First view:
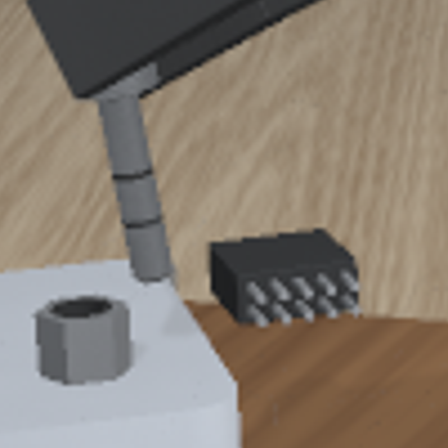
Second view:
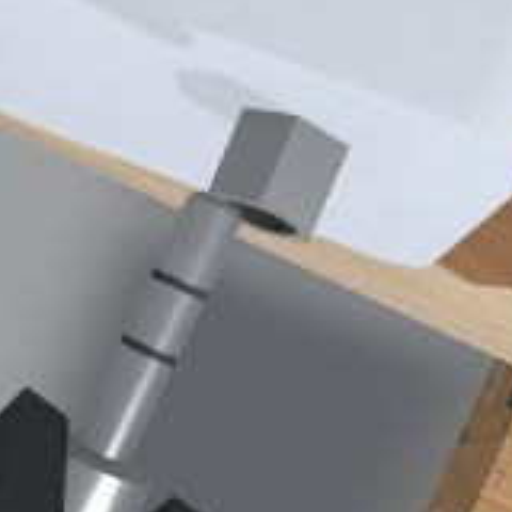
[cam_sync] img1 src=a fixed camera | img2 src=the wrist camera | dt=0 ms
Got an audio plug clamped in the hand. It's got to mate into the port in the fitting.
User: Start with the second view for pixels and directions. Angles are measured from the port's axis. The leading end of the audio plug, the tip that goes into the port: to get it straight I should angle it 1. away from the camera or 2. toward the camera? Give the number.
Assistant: 1
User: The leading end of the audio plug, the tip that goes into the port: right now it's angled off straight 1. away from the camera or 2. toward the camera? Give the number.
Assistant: 2
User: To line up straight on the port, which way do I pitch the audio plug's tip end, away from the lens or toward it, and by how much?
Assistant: Away from the lens, 7°
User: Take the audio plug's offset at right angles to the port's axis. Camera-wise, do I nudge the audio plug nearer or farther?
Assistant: farther
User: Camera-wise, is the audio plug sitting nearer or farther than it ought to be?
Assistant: nearer
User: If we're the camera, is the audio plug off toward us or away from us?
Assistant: toward us
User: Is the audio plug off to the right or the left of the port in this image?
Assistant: The left
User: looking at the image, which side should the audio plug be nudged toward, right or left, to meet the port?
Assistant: right
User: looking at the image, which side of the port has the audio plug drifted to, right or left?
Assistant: left
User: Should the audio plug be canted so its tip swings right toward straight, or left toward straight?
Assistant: Left
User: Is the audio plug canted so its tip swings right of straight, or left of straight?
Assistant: Right
